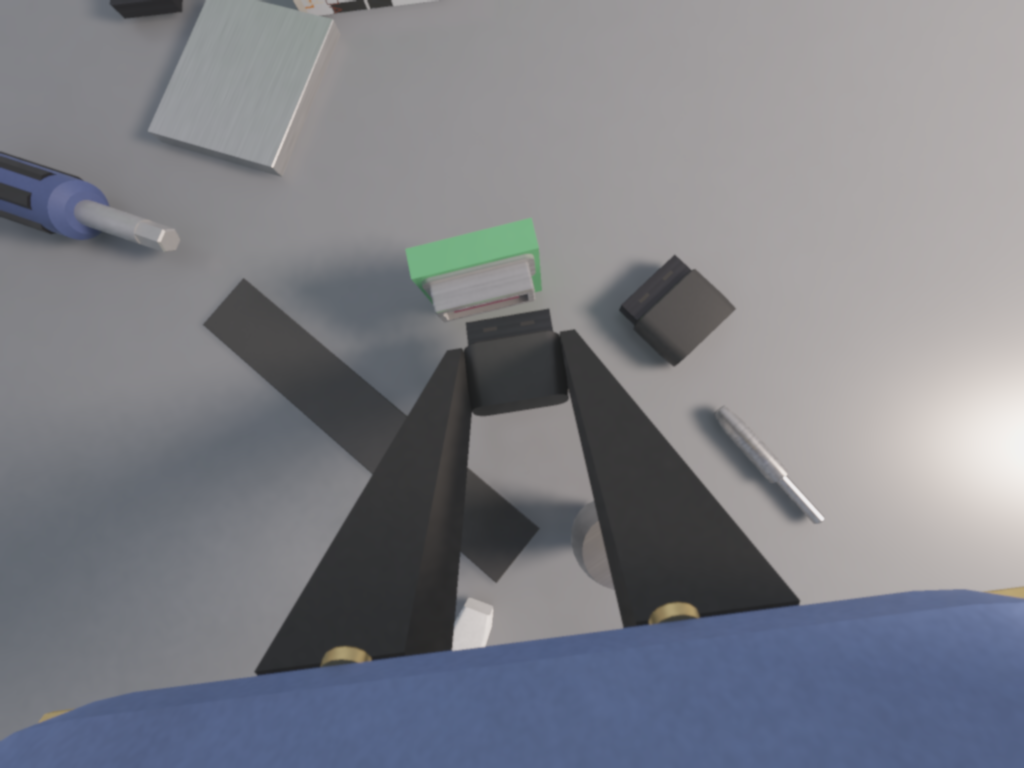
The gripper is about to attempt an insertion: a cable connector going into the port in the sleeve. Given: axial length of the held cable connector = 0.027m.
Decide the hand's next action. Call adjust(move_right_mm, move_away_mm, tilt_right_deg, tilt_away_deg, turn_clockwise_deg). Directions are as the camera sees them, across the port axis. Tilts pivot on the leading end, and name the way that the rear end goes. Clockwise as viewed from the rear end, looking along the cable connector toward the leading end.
adjust(-5.4, -1.0, 5, 10, 0)
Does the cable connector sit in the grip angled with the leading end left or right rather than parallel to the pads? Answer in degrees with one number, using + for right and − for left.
0
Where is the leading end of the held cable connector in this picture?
(508, 319)
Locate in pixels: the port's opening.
(486, 307)
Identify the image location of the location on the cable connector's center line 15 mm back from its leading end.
(515, 366)
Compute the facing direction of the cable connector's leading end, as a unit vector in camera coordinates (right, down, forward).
[-0.13, -0.94, 0.32]
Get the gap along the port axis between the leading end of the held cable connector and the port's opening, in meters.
0.0050
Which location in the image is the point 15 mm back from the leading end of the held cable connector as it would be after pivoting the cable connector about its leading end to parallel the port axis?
(519, 368)
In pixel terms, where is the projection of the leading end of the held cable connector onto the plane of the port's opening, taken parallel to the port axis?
(504, 304)
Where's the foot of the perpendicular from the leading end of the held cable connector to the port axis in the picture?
(490, 322)
